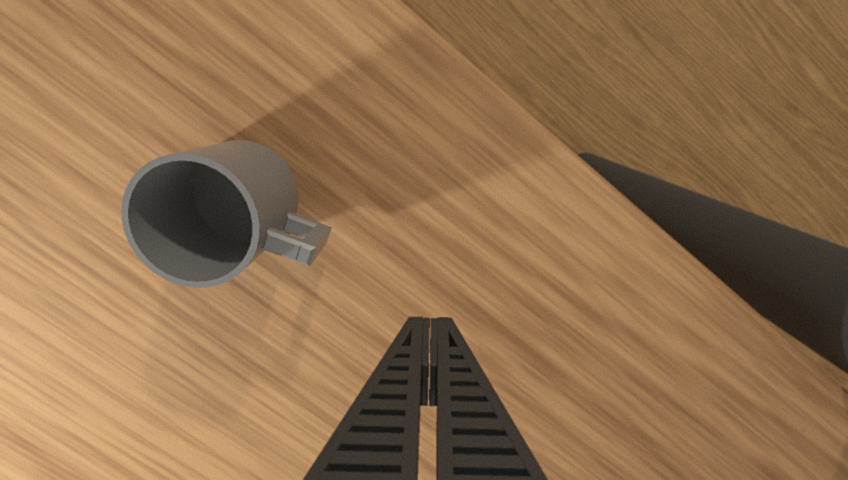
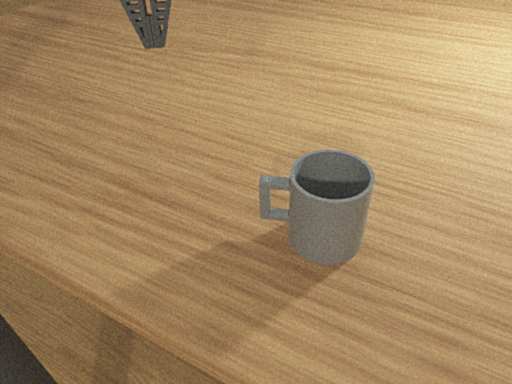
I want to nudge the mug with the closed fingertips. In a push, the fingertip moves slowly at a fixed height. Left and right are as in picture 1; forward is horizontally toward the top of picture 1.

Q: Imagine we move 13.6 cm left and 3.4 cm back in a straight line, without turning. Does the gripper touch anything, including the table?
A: No.
